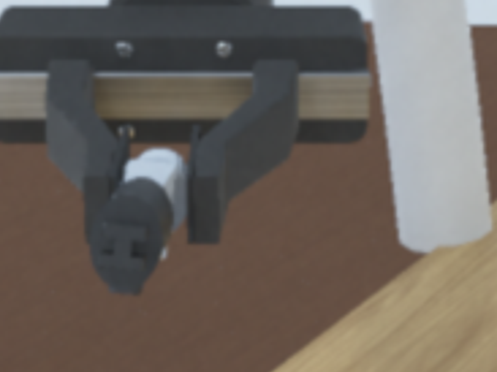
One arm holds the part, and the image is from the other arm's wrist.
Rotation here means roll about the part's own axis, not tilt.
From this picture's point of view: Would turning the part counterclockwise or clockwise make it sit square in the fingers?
counterclockwise
